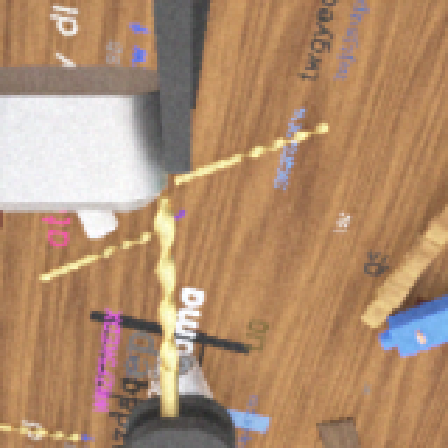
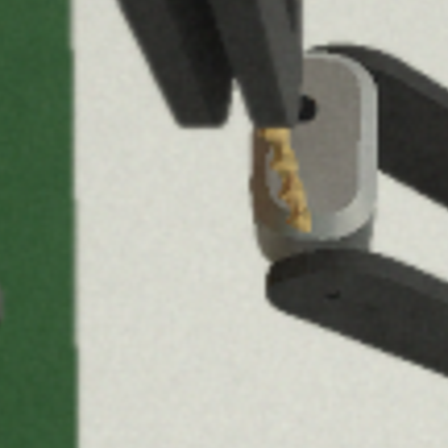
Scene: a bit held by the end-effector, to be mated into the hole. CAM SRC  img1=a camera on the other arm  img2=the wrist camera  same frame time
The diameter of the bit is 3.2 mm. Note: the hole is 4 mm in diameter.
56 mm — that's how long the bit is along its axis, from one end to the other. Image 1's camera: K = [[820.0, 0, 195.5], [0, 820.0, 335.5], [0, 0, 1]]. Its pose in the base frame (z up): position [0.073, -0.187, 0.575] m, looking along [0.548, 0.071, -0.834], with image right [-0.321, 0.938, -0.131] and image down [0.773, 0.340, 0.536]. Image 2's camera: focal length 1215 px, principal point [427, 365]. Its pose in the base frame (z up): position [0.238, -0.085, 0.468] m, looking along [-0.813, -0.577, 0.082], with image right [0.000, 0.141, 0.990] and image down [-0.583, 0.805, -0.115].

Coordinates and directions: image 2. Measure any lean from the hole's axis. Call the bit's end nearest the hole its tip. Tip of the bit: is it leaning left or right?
Right.
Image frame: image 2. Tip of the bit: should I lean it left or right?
Left.
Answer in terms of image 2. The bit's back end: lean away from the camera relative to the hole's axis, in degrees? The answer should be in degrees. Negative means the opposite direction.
0
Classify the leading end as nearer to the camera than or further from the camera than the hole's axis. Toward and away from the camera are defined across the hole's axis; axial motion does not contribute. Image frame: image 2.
nearer
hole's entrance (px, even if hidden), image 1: [47, 191]
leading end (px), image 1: [163, 194]
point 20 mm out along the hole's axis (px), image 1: [59, 313]
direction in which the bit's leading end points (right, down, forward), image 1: [-0.01, -0.81, -0.59]
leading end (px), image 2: [300, 224]
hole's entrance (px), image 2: [301, 108]
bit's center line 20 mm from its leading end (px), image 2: [280, 153]
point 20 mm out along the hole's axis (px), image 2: [298, 23]
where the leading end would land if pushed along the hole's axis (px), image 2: [300, 225]
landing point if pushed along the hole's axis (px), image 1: [163, 192]
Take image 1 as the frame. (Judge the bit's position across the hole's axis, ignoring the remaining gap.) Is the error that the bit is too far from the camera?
No
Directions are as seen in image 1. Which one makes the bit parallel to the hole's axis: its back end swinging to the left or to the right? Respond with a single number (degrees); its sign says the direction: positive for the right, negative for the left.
-1
